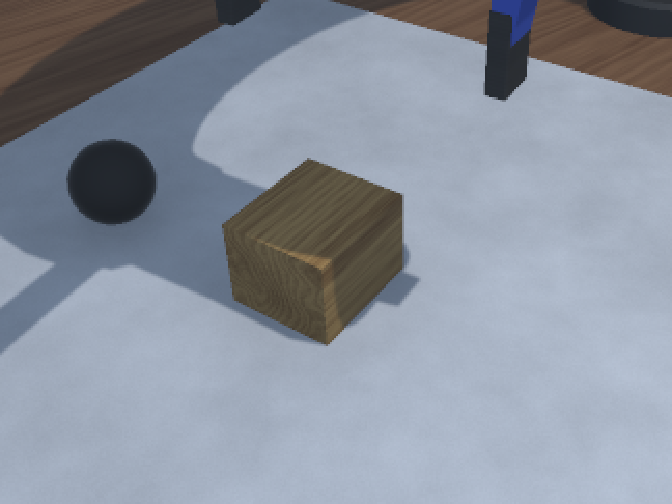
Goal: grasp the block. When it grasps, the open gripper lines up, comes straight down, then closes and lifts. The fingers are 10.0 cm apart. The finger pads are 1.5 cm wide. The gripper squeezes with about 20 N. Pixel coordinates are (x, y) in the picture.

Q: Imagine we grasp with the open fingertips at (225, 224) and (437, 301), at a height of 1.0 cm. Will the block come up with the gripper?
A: Yes.
